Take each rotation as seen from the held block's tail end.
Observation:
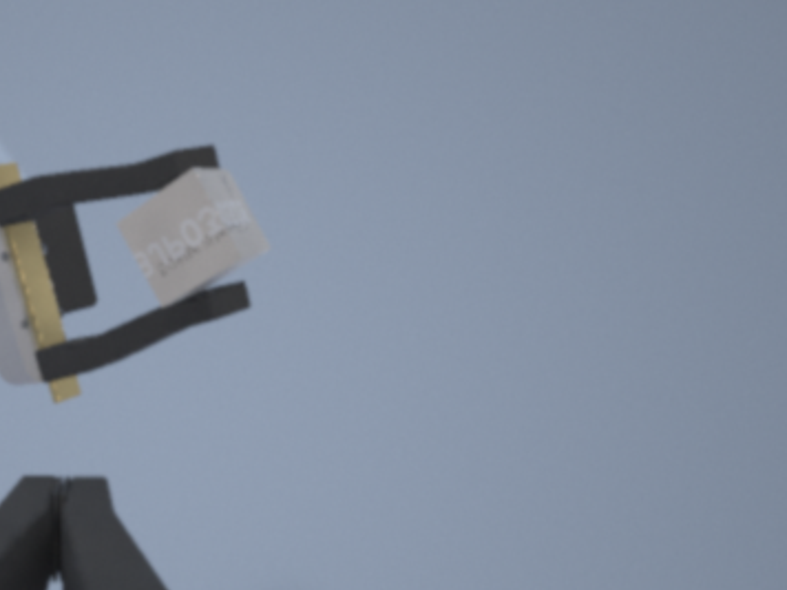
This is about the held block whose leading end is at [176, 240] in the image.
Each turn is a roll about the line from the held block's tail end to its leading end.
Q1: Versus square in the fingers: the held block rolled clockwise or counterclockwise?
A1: clockwise
